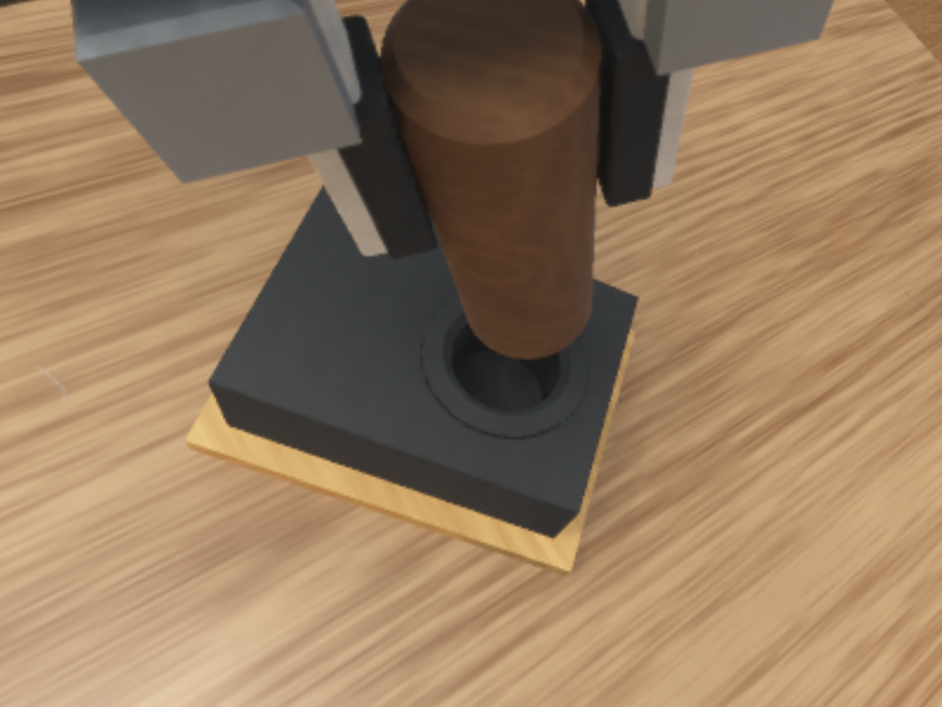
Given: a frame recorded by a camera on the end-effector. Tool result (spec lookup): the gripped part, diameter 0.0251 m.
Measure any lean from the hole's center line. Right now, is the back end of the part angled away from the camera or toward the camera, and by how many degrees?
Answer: Toward the camera, 11 degrees
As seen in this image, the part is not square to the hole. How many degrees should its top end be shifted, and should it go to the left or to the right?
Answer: 14 degrees, to the right
